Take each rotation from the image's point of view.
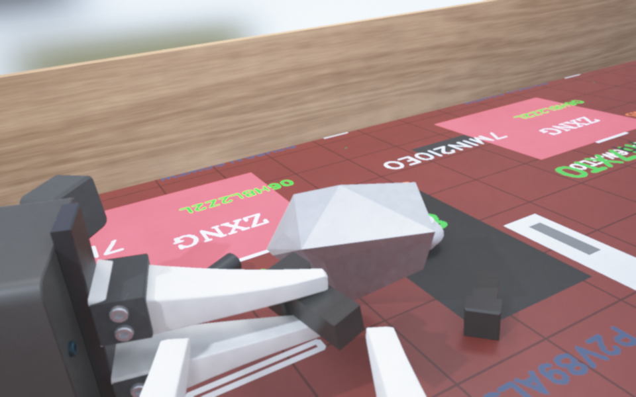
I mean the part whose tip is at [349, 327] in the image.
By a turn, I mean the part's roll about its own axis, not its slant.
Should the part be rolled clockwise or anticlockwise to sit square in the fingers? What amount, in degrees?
clockwise, 10°
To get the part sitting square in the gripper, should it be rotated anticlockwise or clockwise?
clockwise
